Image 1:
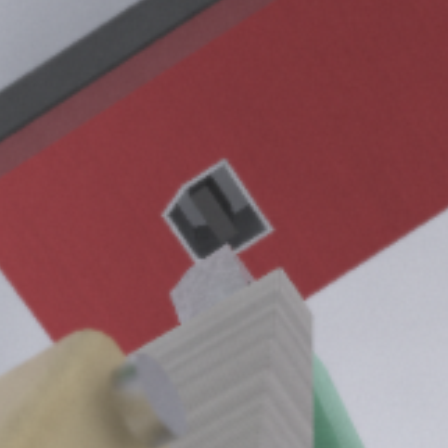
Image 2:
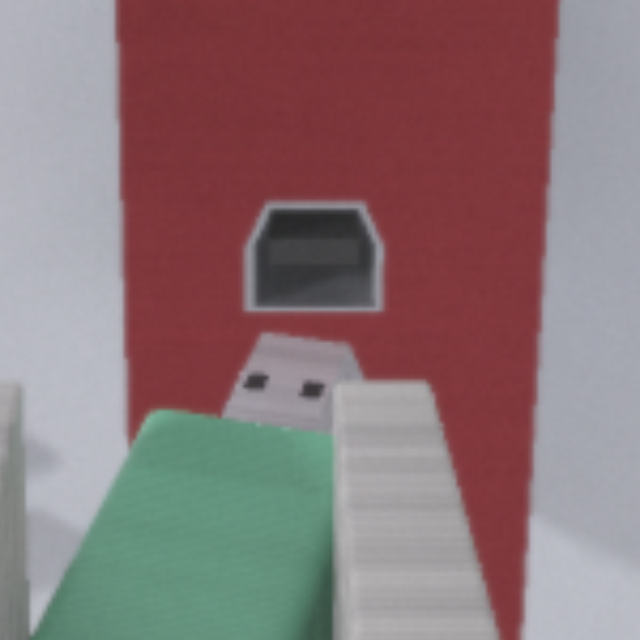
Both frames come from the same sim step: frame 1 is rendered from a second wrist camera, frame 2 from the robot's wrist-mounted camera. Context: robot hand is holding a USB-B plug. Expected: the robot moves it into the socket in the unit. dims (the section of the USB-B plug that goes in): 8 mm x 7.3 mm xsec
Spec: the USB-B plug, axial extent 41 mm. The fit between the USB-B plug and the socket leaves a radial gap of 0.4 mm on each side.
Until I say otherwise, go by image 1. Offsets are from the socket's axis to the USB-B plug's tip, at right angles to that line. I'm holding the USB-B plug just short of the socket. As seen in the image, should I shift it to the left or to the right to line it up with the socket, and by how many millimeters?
To the right, 1 mm
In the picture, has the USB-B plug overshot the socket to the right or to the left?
It has overshot to the left.
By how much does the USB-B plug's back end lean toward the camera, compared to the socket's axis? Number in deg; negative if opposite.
-13
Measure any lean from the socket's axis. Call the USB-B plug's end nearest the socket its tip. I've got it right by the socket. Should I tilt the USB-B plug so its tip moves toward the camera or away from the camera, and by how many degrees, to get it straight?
Tip away from the camera, 13°
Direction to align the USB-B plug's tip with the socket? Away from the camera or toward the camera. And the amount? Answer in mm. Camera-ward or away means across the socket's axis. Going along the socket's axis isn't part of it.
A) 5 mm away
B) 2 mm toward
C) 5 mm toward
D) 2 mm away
B
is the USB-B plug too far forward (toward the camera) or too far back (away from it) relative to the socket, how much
too far back, 2 mm
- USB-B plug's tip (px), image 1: (216, 291)
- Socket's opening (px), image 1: (214, 217)
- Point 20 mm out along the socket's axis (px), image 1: (226, 277)
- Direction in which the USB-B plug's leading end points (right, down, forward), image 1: [-0.26, -0.42, 0.87]
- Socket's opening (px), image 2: (314, 257)
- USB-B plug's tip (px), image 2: (306, 385)
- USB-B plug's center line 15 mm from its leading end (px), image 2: (244, 526)
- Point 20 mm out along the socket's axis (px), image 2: (321, 417)
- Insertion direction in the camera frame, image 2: [0.00, -0.42, 0.91]
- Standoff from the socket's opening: 19 mm
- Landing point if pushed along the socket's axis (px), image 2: (301, 236)
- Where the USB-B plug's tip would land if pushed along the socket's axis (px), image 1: (205, 232)
